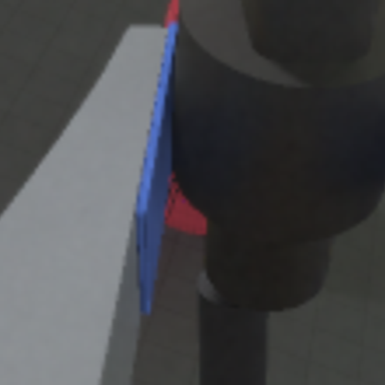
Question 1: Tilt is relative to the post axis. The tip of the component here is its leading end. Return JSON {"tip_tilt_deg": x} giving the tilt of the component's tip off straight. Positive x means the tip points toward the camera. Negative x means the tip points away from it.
{"tip_tilt_deg": -6}

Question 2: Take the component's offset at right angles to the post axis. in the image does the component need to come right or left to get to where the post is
left

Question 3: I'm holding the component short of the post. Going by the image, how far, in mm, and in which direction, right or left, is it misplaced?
4 mm, right

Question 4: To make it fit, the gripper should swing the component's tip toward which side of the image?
Right
